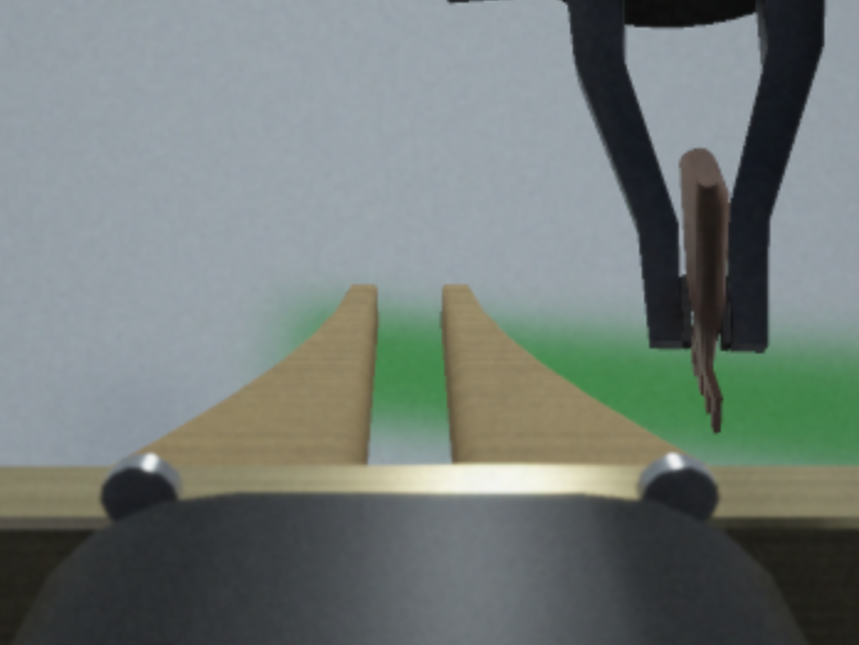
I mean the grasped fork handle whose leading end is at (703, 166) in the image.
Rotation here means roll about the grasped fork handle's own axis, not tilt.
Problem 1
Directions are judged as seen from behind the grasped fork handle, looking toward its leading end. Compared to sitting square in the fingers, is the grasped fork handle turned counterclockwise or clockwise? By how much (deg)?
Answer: Clockwise, 15.0°
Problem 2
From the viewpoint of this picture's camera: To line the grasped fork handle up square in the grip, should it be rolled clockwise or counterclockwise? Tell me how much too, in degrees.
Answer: Clockwise, 15.0°
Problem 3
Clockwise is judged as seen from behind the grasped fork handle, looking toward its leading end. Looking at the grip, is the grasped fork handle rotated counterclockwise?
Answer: No
